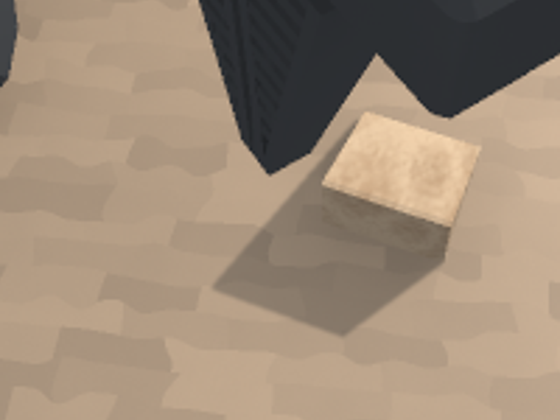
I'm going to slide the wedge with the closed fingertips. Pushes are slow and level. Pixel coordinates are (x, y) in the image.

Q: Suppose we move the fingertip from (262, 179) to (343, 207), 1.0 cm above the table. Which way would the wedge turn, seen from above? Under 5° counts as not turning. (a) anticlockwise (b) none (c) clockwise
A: a
